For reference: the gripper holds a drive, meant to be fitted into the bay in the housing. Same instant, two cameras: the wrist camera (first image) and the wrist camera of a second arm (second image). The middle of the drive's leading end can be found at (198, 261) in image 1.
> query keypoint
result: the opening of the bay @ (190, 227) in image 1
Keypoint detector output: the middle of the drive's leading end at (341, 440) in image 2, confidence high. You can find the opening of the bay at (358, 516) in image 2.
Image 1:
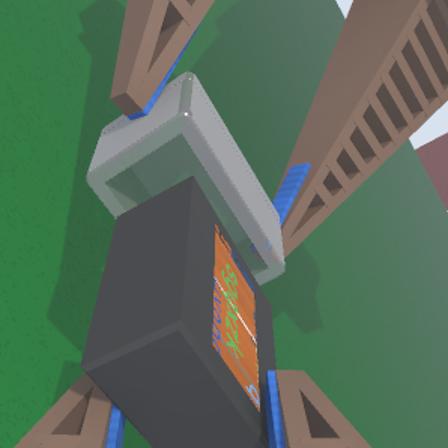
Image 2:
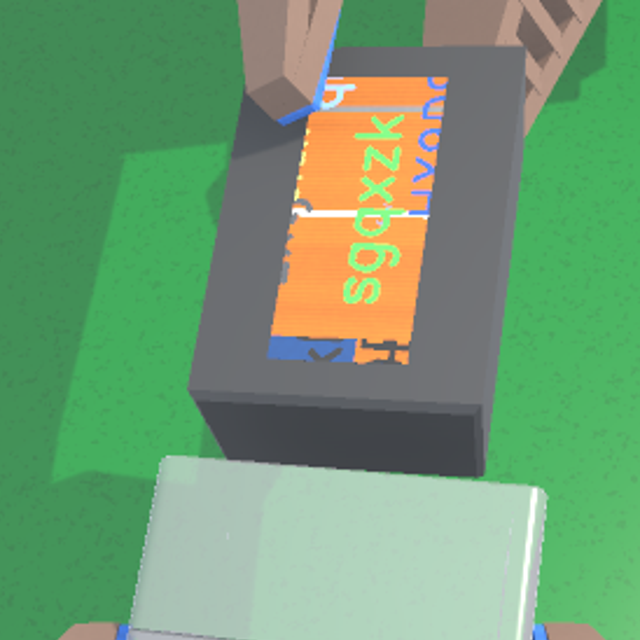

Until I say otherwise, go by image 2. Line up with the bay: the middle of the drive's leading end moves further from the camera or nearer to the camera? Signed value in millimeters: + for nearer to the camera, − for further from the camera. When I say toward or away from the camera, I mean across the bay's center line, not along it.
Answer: 0

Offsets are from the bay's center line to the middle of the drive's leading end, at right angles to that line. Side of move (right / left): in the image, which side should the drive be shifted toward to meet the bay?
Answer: Right

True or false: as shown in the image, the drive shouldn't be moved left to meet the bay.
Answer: True

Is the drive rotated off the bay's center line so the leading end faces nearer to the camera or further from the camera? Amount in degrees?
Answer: 0.0°

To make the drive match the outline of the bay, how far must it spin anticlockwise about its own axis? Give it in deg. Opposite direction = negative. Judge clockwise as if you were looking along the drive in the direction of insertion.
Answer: 2.7

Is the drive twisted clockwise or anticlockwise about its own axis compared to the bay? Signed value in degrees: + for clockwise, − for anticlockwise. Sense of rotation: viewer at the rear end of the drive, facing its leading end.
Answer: 2.7

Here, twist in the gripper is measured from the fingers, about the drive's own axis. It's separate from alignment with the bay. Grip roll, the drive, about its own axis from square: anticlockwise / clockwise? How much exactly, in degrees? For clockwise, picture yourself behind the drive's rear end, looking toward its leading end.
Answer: Anticlockwise, 31.0°

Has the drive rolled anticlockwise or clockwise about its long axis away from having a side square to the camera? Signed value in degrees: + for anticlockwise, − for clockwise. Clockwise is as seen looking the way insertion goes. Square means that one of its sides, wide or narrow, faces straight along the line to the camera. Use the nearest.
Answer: -12.6
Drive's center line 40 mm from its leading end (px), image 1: (190, 393)
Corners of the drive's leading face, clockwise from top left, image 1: (123, 216), (191, 178), (265, 302), (203, 330)
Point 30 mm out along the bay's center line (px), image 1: (183, 310)
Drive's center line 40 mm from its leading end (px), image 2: (386, 142)
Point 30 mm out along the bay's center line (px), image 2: (393, 281)
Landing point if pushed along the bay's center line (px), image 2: (329, 513)
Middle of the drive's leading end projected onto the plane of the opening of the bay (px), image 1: (199, 239)
